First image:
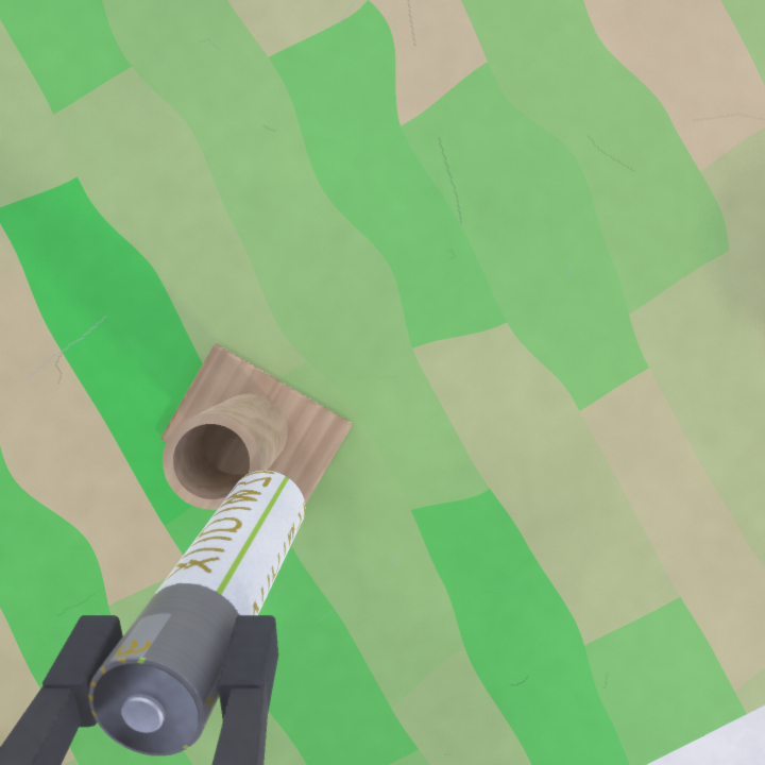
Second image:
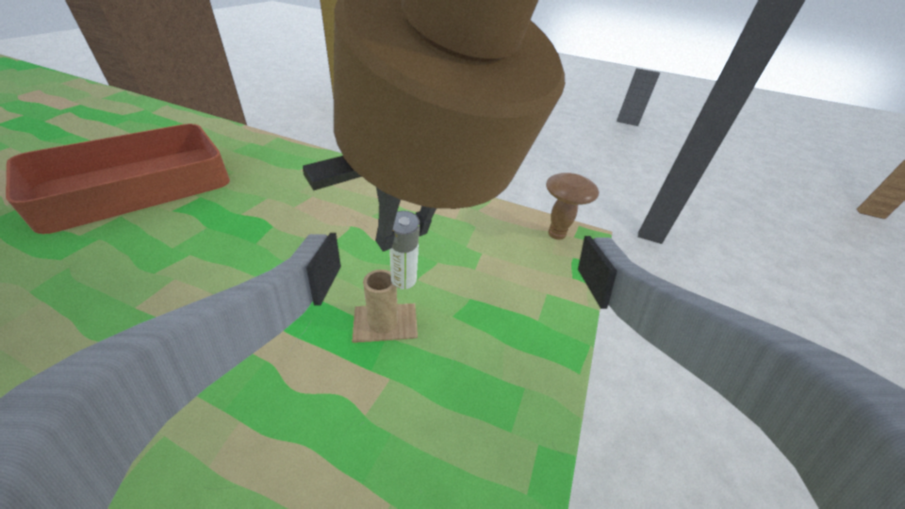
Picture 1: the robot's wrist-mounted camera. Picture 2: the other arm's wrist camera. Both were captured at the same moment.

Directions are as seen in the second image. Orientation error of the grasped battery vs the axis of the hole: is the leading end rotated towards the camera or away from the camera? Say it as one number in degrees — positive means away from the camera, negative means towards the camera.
14
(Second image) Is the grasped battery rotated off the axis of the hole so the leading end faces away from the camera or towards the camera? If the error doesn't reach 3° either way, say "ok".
away
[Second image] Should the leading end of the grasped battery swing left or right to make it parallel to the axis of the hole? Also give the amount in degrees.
0°
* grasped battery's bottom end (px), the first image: [268, 504]
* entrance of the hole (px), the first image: [211, 461]
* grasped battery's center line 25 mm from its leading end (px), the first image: [234, 561]
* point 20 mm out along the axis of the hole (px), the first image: [187, 481]
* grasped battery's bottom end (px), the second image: [403, 278]
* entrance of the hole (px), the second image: [379, 280]
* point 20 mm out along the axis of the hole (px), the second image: [378, 260]
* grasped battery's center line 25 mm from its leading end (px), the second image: [403, 259]
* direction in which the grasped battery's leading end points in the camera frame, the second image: [-0.11, 0.56, 0.82]
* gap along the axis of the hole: 2 mm
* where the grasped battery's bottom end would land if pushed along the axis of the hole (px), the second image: [403, 280]
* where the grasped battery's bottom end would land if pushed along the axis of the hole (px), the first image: [270, 501]
